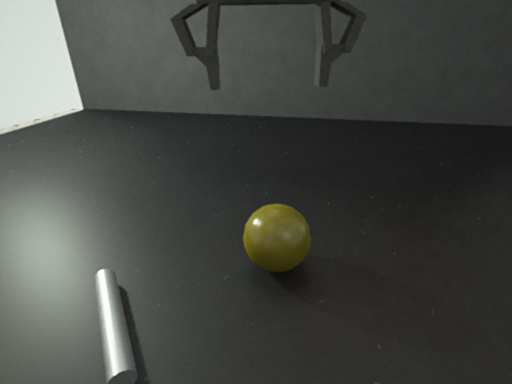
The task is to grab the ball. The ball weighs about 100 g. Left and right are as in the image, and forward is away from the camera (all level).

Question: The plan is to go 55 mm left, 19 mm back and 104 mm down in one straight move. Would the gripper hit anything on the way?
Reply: No
